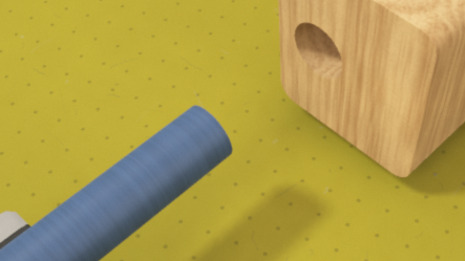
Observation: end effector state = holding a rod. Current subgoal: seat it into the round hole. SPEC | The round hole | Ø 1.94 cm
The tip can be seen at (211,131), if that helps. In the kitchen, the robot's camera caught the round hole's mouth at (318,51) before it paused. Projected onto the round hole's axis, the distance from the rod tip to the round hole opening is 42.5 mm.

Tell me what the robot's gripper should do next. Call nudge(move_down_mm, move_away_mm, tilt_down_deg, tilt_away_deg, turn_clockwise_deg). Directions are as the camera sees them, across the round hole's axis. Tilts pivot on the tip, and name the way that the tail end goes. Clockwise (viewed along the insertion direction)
nudge(0.8, -0.3, 0, 0, 0)
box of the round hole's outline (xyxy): [294, 22, 342, 79]
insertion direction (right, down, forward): [0.69, -0.61, 0.39]
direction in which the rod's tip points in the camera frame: [0.69, -0.61, 0.39]
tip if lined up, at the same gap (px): (213,133)
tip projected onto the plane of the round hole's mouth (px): (316,49)
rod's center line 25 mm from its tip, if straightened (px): (140,185)
